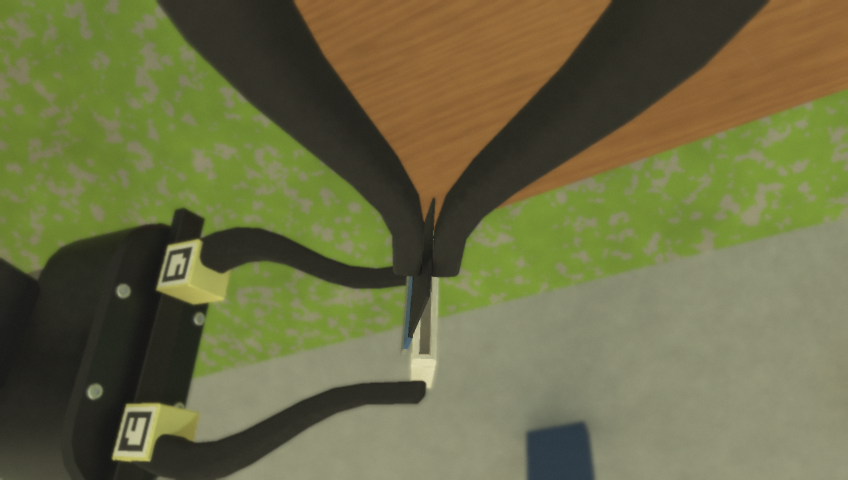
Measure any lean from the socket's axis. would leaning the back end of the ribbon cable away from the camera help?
no

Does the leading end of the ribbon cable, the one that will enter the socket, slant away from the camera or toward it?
toward

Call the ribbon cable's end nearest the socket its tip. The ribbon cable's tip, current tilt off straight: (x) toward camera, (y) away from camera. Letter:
x

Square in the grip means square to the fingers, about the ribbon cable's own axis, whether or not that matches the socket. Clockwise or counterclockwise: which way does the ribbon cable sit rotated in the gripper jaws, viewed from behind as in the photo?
Clockwise

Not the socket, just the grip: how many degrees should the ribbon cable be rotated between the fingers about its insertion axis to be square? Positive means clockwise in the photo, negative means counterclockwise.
-2.2°

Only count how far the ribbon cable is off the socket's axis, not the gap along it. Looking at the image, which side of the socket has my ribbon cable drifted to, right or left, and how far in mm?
Left, 4.6 mm

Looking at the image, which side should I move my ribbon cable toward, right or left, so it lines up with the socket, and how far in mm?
Right, 4.6 mm

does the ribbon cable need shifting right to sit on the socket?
yes

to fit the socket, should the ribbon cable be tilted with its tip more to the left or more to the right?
right

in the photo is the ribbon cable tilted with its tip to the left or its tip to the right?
left

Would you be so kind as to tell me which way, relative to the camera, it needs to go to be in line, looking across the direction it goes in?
Away from the camera

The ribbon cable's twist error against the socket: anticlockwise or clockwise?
The twist error is clockwise.
